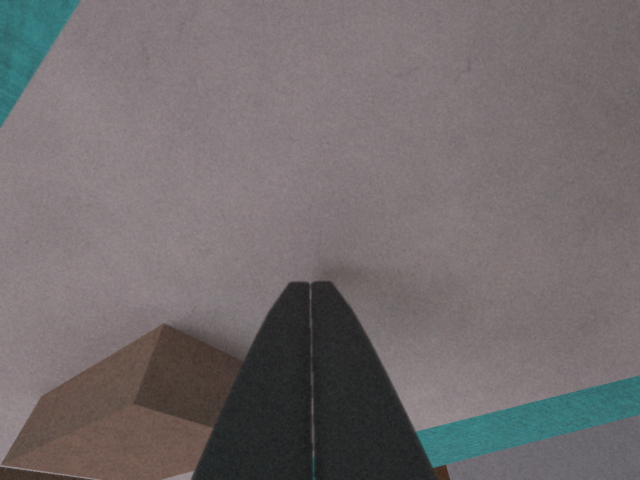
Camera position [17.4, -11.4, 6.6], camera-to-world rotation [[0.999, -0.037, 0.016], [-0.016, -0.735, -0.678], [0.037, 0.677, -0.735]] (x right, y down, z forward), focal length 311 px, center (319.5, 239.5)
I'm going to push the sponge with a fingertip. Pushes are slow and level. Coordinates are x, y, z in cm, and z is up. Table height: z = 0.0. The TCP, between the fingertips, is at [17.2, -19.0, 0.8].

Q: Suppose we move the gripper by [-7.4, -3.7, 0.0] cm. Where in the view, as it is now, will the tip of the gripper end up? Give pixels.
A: [118, 364]

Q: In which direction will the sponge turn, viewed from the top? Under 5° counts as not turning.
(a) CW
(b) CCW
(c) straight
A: b

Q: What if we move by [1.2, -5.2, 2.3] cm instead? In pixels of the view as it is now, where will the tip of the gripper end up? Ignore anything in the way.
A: [349, 436]

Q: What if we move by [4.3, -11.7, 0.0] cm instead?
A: [395, 422]

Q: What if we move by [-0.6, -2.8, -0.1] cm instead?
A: [296, 343]

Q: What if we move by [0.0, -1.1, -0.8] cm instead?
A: [311, 298]
